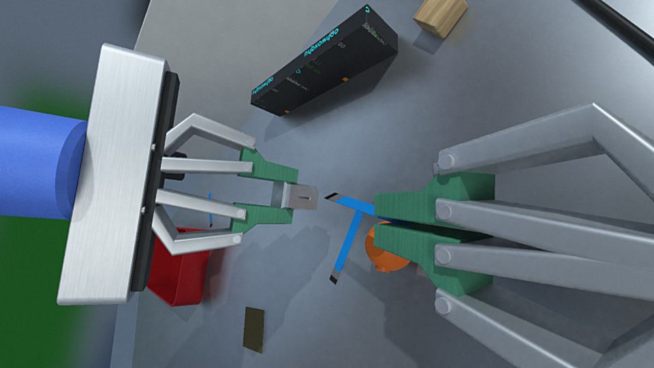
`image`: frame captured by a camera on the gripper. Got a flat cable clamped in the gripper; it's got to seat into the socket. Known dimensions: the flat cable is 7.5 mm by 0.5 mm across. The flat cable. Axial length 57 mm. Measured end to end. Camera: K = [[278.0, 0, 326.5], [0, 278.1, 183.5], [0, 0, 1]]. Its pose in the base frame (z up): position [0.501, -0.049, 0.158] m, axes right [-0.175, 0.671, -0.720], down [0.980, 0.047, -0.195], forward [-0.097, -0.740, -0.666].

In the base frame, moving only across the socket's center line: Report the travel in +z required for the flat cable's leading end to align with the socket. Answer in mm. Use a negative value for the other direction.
+0.1

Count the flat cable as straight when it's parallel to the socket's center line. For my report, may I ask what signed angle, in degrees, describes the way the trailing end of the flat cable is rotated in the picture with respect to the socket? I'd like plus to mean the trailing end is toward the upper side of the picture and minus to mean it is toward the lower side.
-8°

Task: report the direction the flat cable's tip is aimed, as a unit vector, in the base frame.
[-0.14, -0.98, -0.11]

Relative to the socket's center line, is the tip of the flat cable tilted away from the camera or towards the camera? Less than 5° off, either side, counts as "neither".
neither

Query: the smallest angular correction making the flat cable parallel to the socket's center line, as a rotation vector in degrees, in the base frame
[1, -1, 8]

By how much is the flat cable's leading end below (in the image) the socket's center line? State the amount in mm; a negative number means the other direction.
-3.1

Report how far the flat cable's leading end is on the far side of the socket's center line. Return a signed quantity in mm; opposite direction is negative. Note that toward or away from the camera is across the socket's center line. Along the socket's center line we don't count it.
+0.3

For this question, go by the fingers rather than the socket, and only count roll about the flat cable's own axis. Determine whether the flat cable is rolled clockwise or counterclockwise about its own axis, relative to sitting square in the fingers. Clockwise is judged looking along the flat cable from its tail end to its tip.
counterclockwise

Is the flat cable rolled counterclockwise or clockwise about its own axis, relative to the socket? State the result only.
counterclockwise

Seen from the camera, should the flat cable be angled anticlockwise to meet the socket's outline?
No

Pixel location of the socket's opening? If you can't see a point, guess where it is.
[304, 197]

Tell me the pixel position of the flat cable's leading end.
[329, 195]

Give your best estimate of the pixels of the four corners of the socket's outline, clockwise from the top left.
[298, 195], [310, 197], [309, 199], [298, 198]

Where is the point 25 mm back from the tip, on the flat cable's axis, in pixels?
[358, 205]

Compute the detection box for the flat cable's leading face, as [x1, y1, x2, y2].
[324, 192, 334, 198]

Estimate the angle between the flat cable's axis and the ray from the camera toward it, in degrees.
37

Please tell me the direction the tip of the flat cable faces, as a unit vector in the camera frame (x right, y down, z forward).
[-0.56, -0.16, 0.81]

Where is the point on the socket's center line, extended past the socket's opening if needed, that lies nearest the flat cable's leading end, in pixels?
[328, 200]
